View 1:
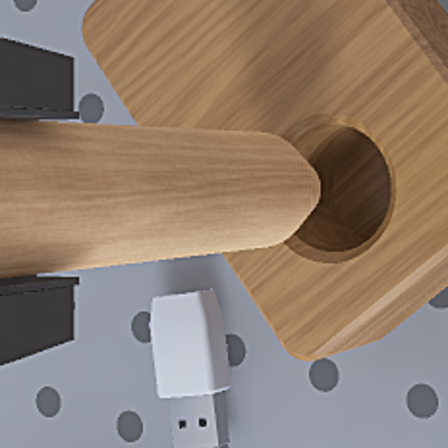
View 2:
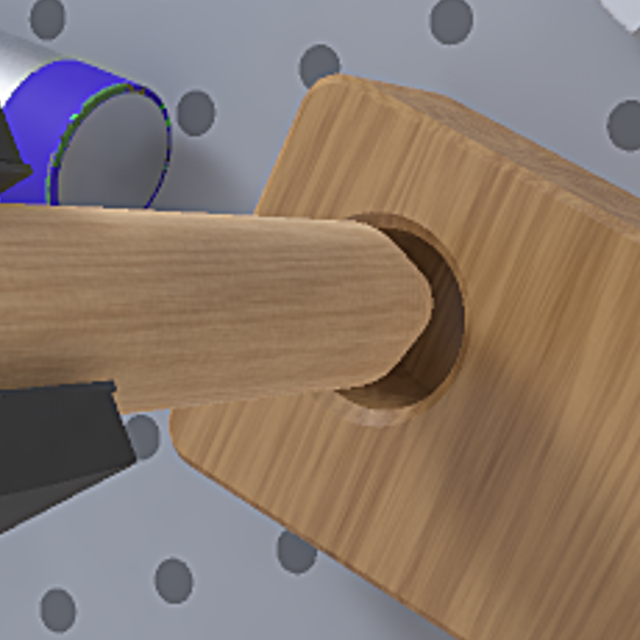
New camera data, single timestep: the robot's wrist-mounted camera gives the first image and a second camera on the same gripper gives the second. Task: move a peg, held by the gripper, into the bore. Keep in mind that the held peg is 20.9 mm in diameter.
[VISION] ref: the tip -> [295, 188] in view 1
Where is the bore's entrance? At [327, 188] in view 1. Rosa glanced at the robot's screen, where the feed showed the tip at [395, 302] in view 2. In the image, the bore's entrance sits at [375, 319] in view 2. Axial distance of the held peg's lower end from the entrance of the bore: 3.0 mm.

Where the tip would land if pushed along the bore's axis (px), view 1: [303, 188]
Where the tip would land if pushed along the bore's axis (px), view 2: [407, 302]
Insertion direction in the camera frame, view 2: [0.34, 0.00, 0.94]
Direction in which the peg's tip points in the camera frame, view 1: [0.34, 0.00, 0.94]
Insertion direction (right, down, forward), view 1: [0.34, 0.00, 0.94]
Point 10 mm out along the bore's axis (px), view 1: [301, 189]
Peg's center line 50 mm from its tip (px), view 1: [125, 194]

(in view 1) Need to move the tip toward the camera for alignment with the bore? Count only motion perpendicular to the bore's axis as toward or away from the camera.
Yes

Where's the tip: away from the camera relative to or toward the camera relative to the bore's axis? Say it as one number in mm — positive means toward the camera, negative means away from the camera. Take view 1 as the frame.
-5.4
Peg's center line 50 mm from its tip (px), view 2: [151, 310]
